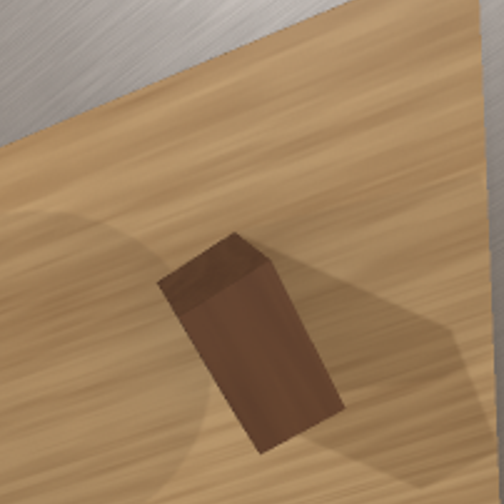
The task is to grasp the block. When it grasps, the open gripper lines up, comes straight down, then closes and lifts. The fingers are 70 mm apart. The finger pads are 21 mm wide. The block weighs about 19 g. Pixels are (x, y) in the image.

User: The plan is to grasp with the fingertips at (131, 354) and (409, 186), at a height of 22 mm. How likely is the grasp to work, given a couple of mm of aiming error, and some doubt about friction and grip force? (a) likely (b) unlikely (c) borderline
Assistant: a
